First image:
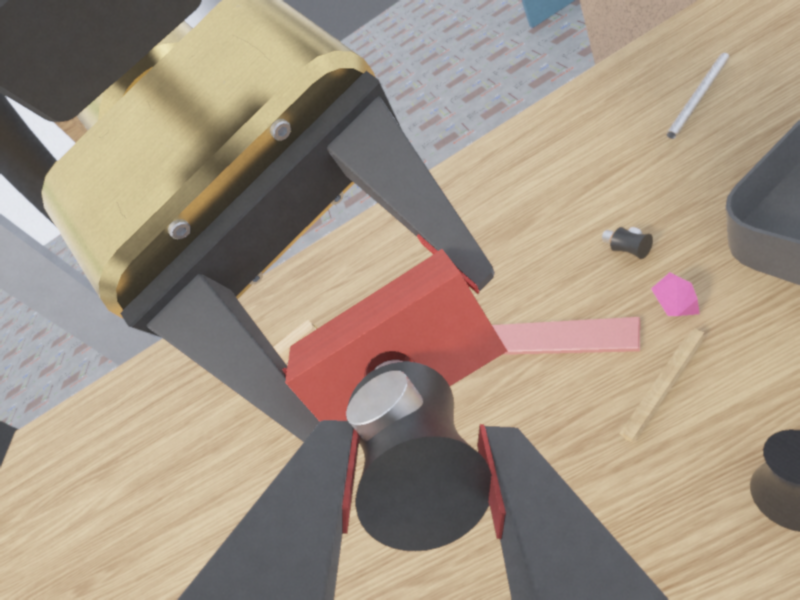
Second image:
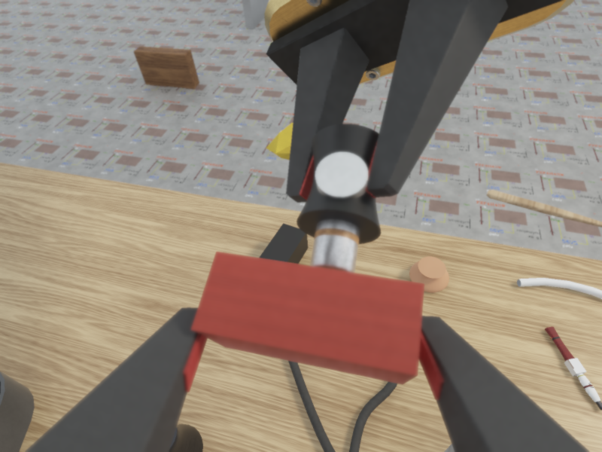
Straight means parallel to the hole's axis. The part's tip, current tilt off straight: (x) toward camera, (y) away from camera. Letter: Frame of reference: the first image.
y
